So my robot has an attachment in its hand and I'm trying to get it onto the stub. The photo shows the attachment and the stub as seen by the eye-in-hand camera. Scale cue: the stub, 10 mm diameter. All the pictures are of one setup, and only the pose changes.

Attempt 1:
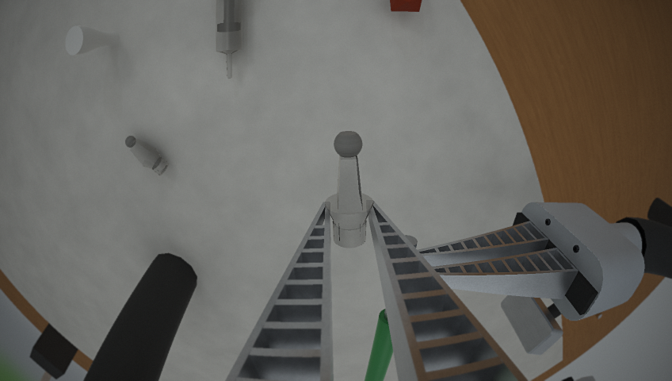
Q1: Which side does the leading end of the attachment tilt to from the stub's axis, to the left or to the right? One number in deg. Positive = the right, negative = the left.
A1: 3.8
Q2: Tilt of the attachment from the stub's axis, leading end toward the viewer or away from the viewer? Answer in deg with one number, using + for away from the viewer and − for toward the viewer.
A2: 1.1
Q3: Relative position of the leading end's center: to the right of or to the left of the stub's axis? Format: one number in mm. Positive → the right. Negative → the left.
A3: -30.1
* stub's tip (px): [408, 240]
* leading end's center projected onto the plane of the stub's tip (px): [349, 239]

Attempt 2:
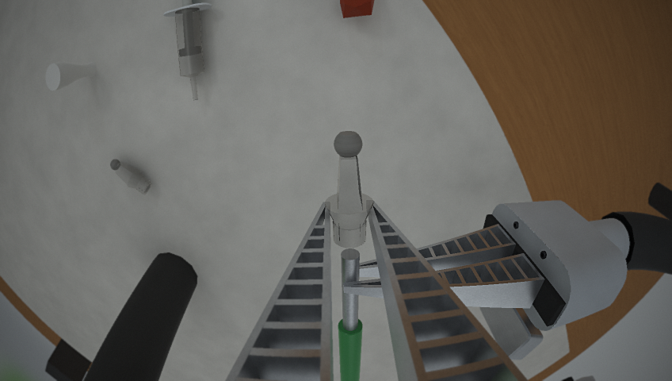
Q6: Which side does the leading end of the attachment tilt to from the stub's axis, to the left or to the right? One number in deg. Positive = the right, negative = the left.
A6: 0.2
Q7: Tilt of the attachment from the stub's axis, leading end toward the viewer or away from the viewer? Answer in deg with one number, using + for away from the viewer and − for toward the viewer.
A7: 0.0
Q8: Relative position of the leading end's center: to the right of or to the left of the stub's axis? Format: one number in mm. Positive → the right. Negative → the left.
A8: -0.2
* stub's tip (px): [350, 254]
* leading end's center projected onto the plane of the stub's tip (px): [349, 254]
